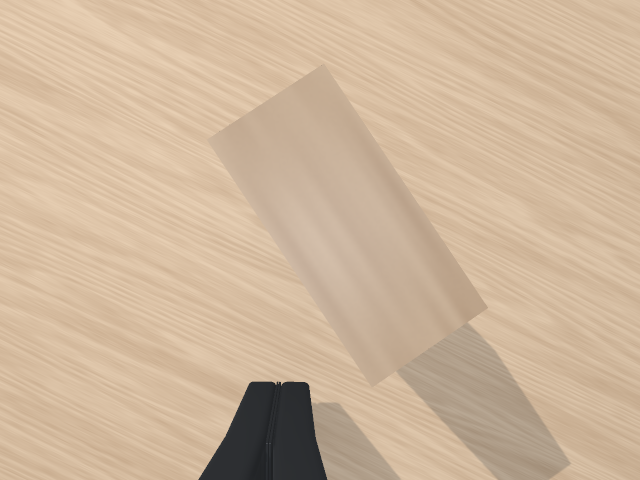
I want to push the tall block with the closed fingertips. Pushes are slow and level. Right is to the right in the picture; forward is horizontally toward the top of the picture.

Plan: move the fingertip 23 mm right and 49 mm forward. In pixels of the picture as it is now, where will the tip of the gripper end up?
(345, 267)

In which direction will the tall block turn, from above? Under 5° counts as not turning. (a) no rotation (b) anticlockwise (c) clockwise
b
